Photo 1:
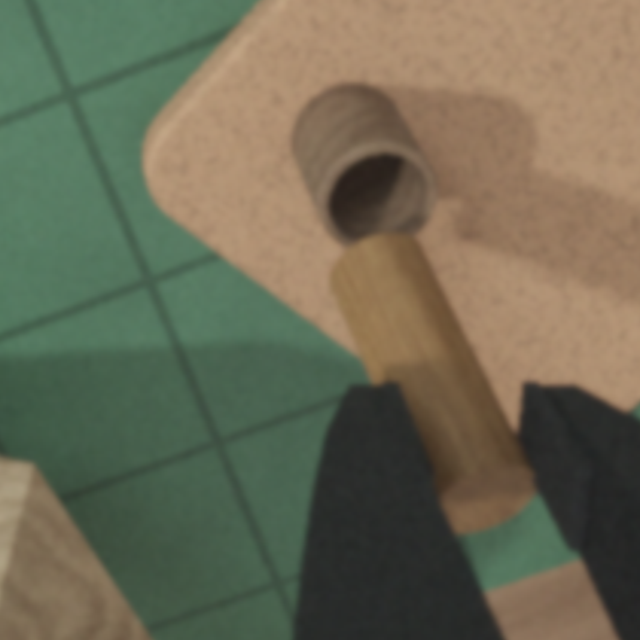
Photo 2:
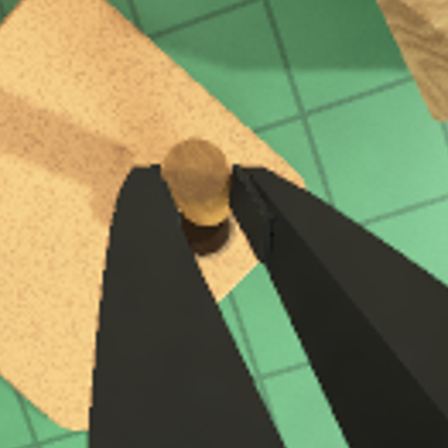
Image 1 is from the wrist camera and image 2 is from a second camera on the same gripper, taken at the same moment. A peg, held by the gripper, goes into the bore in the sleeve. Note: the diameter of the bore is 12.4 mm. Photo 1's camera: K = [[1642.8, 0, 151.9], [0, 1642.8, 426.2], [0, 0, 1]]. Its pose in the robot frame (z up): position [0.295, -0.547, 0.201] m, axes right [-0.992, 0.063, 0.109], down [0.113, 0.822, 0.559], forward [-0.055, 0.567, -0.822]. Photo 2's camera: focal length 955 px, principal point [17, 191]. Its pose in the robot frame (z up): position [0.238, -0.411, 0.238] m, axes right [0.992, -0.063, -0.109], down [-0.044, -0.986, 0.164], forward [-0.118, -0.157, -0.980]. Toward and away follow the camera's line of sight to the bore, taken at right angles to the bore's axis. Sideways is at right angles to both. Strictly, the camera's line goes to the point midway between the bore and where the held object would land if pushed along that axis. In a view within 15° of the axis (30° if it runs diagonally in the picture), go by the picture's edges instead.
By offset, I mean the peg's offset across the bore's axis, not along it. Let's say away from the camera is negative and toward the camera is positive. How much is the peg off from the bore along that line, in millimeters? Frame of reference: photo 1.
-6.6 mm
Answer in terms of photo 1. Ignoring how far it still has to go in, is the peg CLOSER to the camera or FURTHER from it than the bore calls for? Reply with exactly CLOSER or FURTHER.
FURTHER
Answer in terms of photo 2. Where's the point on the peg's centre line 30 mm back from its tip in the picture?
[196, 176]
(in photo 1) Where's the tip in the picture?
[376, 268]
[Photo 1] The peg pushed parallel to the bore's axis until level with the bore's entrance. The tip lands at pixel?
[370, 255]
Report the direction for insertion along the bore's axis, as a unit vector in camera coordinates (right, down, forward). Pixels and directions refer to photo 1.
[-0.11, -0.56, 0.82]
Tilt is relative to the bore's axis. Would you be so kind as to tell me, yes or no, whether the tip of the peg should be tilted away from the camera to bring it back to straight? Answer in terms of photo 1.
Yes
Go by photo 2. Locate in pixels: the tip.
[206, 198]
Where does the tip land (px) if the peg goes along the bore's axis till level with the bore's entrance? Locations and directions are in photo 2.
[205, 195]
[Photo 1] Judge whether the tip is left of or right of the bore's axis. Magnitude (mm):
left, 3.8 mm
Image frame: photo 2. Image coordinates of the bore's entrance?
[202, 228]
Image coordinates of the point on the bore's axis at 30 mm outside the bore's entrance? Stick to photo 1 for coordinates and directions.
[441, 325]
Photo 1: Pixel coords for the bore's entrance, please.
[378, 199]
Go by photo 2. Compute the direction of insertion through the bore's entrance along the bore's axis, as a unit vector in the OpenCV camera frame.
[0.11, -0.16, 0.98]
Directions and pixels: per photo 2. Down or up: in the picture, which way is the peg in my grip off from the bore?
up
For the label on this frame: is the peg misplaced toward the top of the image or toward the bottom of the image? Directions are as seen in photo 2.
Top
